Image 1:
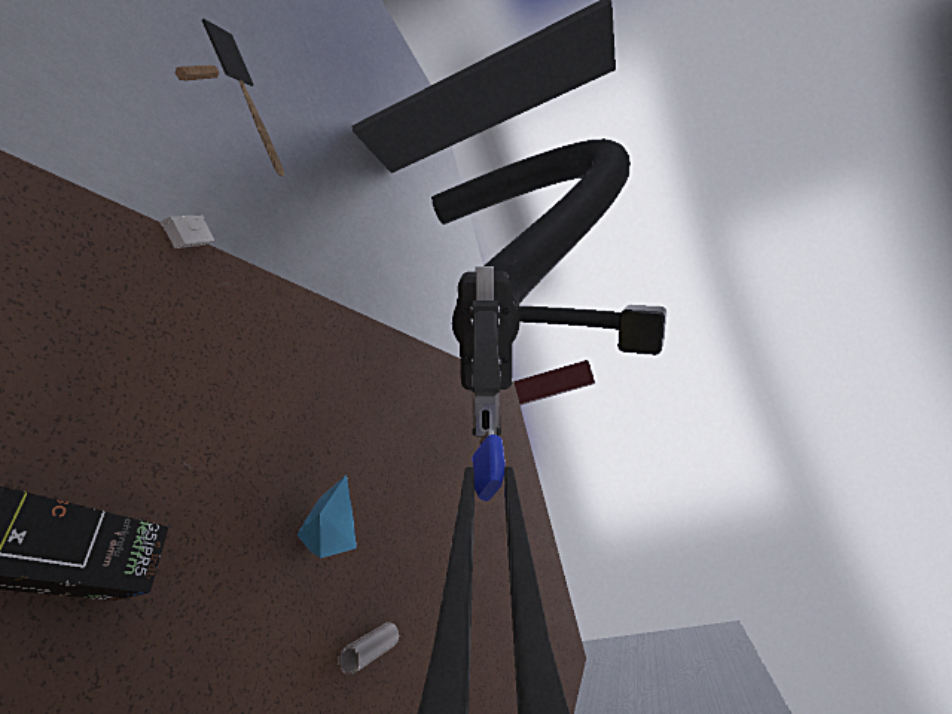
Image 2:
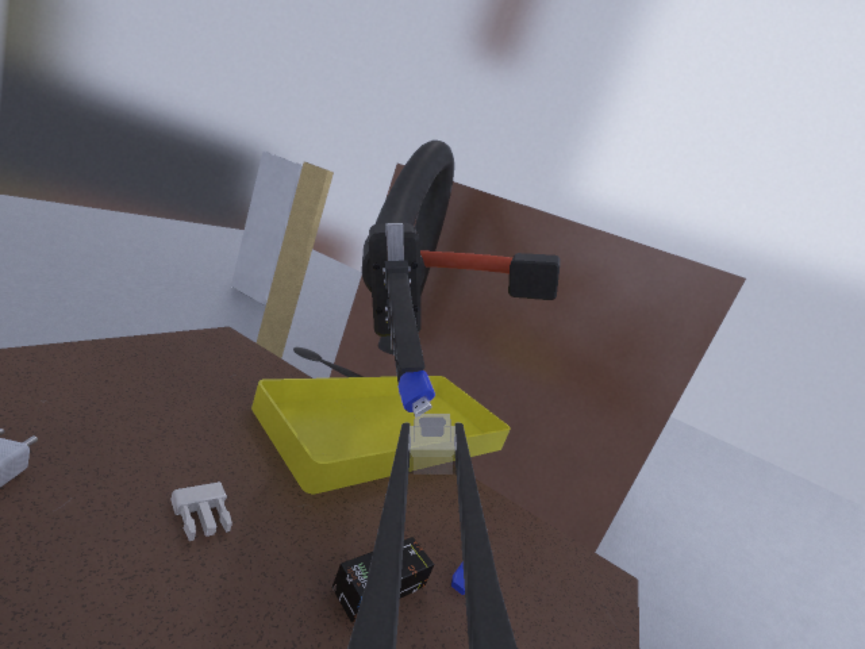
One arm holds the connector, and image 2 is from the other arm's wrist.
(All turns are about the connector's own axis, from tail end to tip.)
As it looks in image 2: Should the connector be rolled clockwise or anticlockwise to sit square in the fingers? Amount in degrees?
32 deg clockwise
